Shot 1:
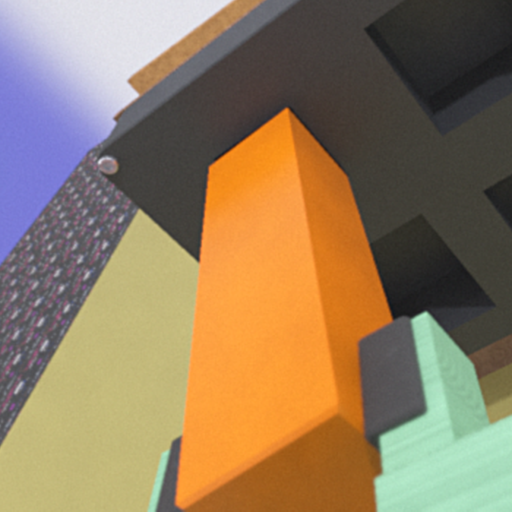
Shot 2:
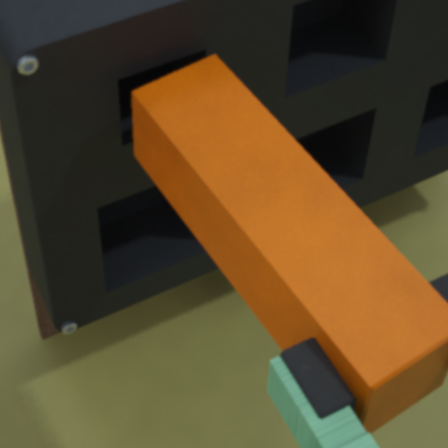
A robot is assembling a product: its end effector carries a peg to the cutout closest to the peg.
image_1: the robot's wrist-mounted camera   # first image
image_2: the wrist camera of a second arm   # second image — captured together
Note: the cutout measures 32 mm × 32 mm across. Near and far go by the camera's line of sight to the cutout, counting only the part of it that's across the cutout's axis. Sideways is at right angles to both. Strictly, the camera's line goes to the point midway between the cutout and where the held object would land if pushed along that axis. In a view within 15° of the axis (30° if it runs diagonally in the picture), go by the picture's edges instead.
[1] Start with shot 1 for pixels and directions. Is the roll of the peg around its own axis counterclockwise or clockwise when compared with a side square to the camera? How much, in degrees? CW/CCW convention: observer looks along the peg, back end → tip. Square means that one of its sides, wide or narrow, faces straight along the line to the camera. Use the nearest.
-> Counterclockwise, 33°
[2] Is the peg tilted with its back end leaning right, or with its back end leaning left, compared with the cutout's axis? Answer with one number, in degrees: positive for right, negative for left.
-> 6
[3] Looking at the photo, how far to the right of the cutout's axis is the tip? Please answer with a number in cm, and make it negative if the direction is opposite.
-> -0.07
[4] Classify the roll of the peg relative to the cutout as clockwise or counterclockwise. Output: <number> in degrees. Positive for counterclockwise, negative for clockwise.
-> 0
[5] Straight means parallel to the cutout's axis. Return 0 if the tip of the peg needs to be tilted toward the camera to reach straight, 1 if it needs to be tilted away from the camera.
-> 0
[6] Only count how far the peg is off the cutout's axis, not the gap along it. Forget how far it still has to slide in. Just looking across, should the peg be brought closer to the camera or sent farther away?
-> farther away
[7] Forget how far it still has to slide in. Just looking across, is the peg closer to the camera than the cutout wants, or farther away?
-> closer
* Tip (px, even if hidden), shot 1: [279, 170]
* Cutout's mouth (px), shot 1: [281, 167]
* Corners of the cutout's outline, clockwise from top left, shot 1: [213, 159], [289, 106], [348, 175], [274, 222]
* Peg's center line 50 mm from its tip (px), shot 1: [290, 263]
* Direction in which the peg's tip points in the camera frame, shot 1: [-0.11, -0.45, 0.88]
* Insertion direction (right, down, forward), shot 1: [-0.01, -0.49, 0.87]
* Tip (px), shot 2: [172, 104]
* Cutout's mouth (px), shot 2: [163, 98]
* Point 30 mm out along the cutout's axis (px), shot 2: [204, 160]
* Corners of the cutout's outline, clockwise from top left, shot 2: [117, 79], [206, 49], [205, 115], [122, 146]
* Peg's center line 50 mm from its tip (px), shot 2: [261, 210]
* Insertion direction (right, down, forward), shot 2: [-0.43, -0.59, 0.68]
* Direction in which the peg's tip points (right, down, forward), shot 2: [-0.52, -0.58, 0.63]
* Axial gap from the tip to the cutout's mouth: 0.54 cm
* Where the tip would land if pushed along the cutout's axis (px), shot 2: [165, 93]
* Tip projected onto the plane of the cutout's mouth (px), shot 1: [280, 162]
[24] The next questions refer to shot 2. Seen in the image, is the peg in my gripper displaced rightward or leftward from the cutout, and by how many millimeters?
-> Rightward, 1.5 mm
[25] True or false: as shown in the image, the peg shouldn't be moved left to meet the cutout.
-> False
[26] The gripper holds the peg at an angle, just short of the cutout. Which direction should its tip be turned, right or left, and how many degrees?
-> Right, 5 degrees
